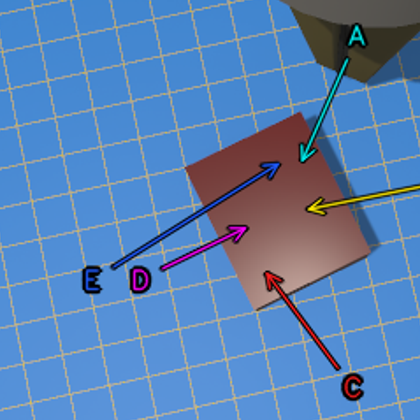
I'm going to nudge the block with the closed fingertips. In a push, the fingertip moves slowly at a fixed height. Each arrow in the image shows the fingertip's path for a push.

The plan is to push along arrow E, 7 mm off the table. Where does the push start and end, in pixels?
From (113, 267) to (278, 164)

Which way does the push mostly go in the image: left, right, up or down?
right

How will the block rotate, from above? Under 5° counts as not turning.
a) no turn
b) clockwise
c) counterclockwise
b
